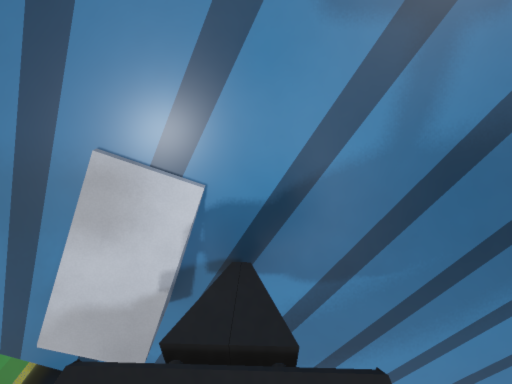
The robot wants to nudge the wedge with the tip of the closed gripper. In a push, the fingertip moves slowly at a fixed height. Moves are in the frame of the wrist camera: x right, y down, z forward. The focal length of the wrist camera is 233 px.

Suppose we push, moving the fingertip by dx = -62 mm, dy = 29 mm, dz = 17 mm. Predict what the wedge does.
It slides, and turns clockwise by about 30° (seen from above).

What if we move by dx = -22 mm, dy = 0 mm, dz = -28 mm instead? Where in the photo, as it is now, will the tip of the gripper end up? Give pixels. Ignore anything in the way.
(190, 289)
